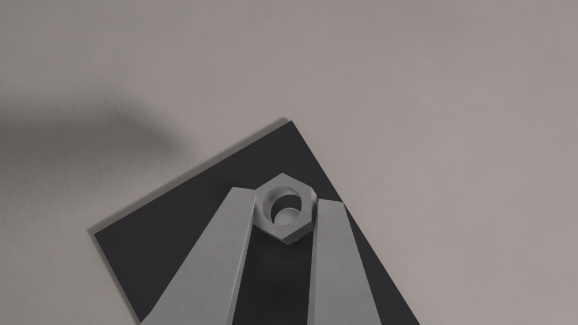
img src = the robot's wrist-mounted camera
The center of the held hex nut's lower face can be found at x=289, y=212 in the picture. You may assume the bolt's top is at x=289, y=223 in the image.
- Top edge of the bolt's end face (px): x=289, y=207
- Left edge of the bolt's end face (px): x=274, y=223
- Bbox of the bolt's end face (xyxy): [274, 207, 304, 238]
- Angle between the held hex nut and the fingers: 49 deg
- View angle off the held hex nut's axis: 19 deg
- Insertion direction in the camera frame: [-0.01, 0.22, 0.98]
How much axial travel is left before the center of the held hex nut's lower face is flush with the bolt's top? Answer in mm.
Unclear when looking along the axis: probably 3 to 22 mm. A look from the side would settle it.
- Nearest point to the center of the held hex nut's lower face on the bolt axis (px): x=289, y=216
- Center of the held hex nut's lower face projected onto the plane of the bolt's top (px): x=288, y=220
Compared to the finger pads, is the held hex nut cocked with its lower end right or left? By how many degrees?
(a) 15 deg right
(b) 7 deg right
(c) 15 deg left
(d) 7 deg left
a
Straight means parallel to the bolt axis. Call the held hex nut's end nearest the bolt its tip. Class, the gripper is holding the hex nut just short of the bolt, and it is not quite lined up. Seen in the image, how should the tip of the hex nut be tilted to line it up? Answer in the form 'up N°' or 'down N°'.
up 6°
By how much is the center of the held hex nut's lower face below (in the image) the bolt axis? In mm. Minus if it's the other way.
-0.9
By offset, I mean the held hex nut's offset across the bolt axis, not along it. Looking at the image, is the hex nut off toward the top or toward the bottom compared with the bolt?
It's off toward the top of the image.
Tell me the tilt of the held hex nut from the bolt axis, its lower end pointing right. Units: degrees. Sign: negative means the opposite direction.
13
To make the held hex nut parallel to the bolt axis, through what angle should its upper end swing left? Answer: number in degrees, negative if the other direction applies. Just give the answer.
-13
